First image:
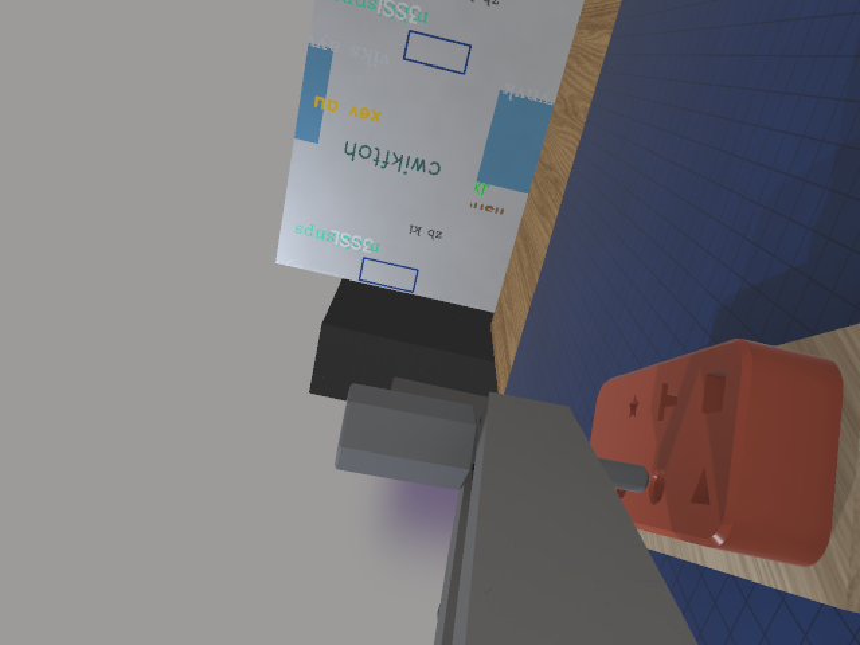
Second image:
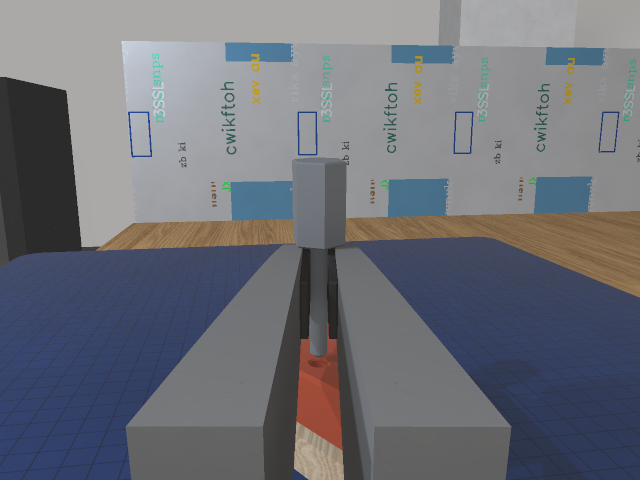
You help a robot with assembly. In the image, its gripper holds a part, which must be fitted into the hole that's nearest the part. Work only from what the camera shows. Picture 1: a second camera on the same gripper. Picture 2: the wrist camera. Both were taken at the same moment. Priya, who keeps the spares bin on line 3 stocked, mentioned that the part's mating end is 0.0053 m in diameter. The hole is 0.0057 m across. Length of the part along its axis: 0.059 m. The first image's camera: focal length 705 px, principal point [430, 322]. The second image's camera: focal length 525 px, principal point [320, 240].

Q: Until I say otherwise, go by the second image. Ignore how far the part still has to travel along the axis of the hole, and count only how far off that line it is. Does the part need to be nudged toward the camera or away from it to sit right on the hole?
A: Toward it
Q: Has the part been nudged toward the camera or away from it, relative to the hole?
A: Away from it
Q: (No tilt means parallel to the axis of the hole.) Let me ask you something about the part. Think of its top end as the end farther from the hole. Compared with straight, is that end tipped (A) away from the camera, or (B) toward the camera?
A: B
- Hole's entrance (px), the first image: [656, 486]
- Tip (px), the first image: [644, 479]
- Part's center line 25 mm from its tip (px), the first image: [521, 457]
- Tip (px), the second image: [318, 354]
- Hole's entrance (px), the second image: [319, 362]
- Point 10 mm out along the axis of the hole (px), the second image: [318, 331]
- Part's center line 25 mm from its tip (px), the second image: [318, 277]
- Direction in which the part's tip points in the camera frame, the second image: [0.00, 0.97, 0.26]
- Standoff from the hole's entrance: 2.0 mm
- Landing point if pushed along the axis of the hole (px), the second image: [318, 360]
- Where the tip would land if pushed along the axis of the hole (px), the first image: [654, 482]
